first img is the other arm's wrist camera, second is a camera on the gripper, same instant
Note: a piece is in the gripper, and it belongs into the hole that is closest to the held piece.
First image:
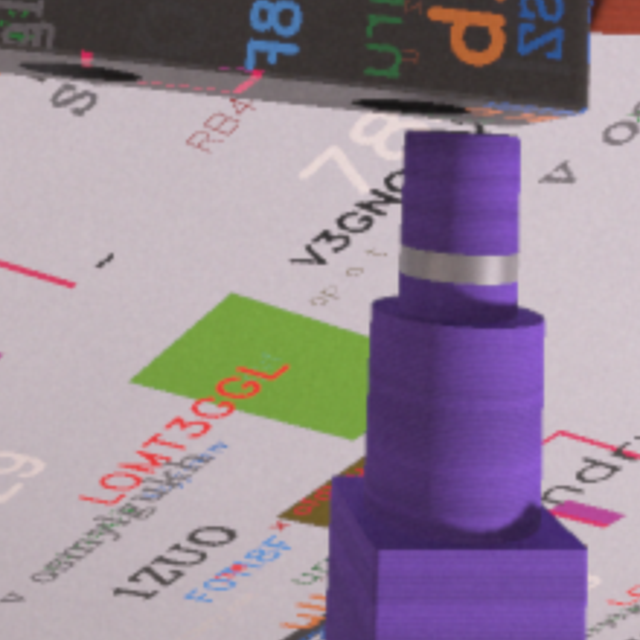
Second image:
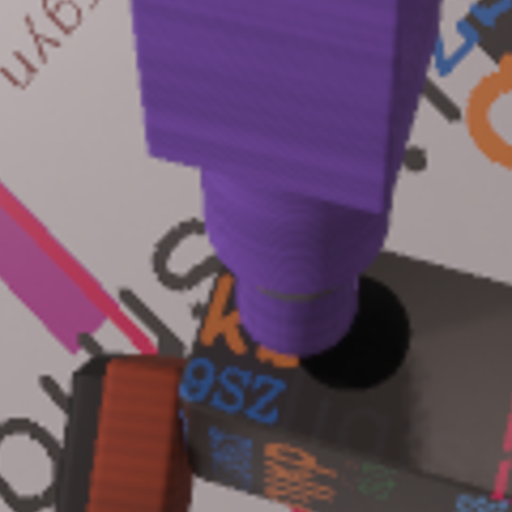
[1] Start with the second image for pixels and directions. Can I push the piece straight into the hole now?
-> Not yet. Swing the piece's back end 6.4° towards the camera, pivoting on its leading end. Shift the piece 5.5 mm right and 1.5 mm towards the camera. Then guide it straight in.
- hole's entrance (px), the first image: [410, 107]
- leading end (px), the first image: [462, 132]
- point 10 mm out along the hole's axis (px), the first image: [404, 207]
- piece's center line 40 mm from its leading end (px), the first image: [449, 547]
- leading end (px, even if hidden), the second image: [297, 303]
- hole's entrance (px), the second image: [350, 331]
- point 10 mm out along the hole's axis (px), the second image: [355, 292]
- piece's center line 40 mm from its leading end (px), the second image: [297, 64]
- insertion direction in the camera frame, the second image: [-0.02, 0.59, 0.81]
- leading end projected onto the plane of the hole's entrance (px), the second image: [296, 311]
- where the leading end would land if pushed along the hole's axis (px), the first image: [463, 113]
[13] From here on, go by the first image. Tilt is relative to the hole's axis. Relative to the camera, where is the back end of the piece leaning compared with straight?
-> Away from the camera
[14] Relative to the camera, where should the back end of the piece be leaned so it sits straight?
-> Toward the camera
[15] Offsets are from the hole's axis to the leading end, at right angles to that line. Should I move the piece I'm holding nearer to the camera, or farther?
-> I should move it nearer.
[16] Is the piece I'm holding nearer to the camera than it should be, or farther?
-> It's farther than it should be.
